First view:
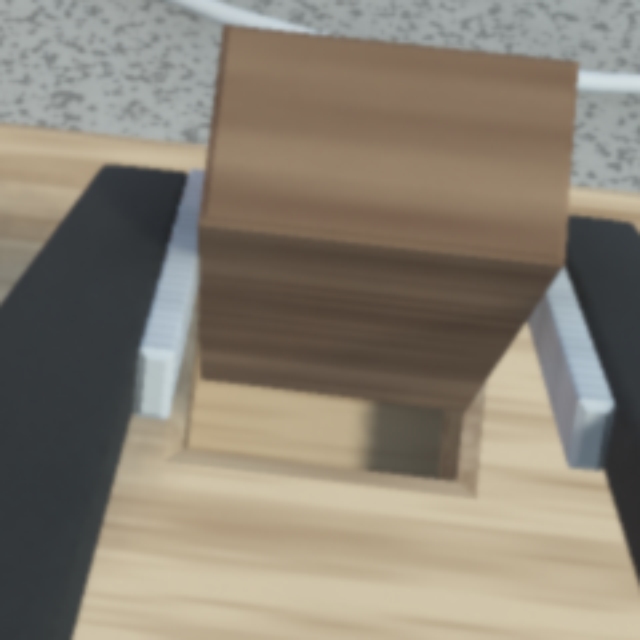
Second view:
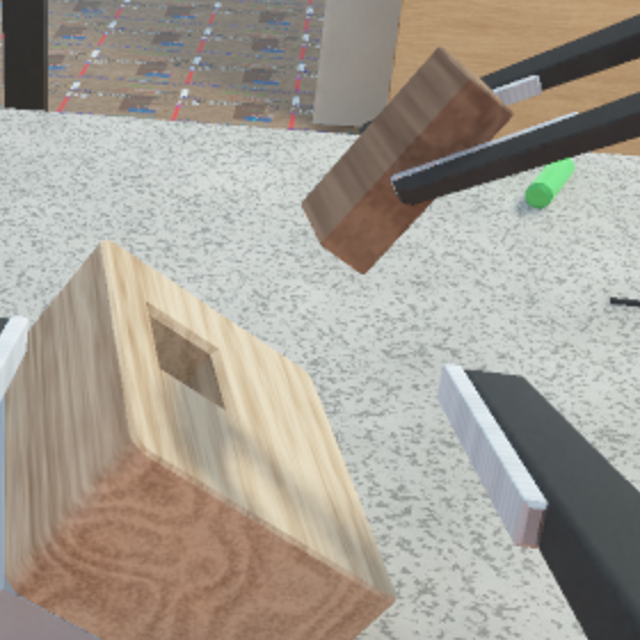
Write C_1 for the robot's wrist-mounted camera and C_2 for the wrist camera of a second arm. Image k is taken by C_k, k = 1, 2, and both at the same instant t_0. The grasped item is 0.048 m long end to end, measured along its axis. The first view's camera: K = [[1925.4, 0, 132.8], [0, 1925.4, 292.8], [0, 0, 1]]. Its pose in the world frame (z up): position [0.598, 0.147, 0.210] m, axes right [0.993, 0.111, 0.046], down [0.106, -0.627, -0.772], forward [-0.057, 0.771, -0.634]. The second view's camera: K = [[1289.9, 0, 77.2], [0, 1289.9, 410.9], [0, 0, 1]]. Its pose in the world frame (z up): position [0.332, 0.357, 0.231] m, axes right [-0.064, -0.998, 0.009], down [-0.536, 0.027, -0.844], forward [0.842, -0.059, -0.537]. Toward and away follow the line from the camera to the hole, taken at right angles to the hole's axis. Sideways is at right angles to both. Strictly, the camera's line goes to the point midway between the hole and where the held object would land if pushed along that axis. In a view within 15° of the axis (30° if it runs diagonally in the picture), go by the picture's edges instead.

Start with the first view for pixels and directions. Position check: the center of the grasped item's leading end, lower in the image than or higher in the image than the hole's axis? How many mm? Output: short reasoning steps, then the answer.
Tip at [340, 320], hole at [330, 368]
Gap along the axis ≈ 44.7 mm
Pushed straight in, it lands at [312, 417]
Its miss has a component of 49.3 px down in the image
Scale that way ≈ 8.88 px/mm
Offset = 49.3 / 8.88 = 5.6 mm
Answer: 5.6 mm lower

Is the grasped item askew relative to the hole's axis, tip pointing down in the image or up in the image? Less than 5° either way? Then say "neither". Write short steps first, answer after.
Tip at [340, 320]
30 mm back along its center line: [367, 221]
If it were straight, that would be at [367, 221]
The difference has a component of 0.0 px up in the image
At about 13.19 px/mm, that's 0.0 / 13.19 = 0.0 mm
Its rear end leans asin(0.0 / 30) = 0° that way
Answer: neither

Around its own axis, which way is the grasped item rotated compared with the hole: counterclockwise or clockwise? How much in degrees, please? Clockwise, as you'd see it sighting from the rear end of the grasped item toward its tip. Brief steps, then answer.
Across its tip, its midline runs from [215, 305] to [466, 334]
Matched to the hole, that would run from [215, 305] to [466, 334]
So it's rolled about 0°
Answer: 0°

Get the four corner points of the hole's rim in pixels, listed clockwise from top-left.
[204, 261], [476, 292], [459, 479], [181, 445]

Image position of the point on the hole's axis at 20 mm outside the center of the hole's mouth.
[342, 325]

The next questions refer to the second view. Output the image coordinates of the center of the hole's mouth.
[191, 358]

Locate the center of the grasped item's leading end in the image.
[330, 239]

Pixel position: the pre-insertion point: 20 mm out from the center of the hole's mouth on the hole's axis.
[243, 300]

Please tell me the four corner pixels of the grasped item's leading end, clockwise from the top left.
[301, 206], [339, 234], [360, 274], [320, 245]

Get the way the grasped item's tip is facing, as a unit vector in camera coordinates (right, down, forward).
[-0.60, 0.69, 0.40]

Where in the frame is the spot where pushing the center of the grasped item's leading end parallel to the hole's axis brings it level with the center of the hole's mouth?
[209, 372]
